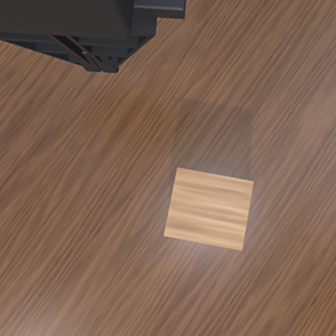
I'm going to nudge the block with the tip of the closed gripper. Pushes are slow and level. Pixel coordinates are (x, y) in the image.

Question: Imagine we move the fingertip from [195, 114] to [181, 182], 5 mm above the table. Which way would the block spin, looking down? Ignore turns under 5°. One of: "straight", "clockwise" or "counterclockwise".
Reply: counterclockwise
